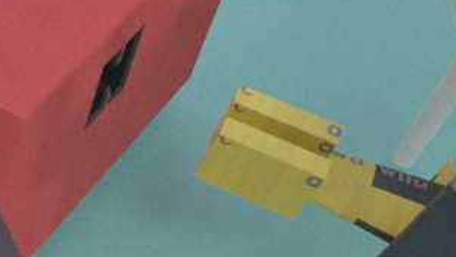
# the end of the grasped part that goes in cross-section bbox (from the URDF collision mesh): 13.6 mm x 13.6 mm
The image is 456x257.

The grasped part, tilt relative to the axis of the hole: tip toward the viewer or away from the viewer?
toward
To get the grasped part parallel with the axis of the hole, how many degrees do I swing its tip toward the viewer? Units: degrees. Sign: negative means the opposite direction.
-11
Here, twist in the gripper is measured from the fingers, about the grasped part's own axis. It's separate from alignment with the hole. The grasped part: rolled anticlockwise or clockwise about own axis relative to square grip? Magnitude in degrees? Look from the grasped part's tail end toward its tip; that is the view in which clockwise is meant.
7 degrees anticlockwise
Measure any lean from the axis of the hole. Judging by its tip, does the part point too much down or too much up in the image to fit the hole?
down
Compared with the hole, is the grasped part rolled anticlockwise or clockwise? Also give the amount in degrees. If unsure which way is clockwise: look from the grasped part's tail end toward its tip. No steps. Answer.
7 degrees anticlockwise
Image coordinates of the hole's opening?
[114, 77]
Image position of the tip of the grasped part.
[217, 131]
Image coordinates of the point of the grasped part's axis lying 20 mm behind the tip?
[317, 173]
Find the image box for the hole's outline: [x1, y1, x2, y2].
[86, 29, 142, 125]
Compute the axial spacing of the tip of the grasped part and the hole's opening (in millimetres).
22.8
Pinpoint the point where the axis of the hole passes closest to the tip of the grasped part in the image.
[217, 129]
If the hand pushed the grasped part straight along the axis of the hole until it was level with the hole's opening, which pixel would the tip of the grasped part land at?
[113, 79]
